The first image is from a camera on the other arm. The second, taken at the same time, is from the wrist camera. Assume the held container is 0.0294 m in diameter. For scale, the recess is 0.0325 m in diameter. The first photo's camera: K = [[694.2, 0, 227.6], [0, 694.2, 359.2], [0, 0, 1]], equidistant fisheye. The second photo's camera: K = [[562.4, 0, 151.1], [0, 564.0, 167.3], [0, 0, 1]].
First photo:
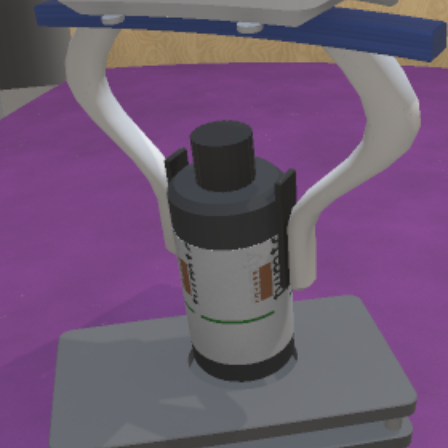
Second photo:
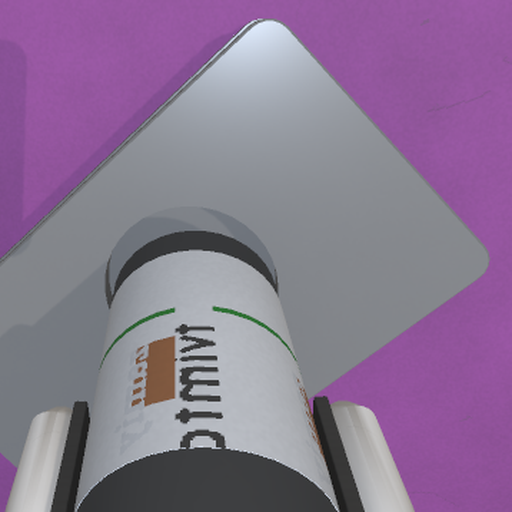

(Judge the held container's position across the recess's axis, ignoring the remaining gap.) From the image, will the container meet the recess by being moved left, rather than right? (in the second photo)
Yes

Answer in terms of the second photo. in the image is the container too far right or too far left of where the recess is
too far right

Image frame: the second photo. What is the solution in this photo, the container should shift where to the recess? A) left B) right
A

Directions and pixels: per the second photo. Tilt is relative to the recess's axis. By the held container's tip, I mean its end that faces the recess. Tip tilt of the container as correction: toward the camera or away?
As correction, the tip should be tilted 8° away from the camera.

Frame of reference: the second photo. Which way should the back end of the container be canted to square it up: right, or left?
It should be canted left.

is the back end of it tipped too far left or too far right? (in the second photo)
right
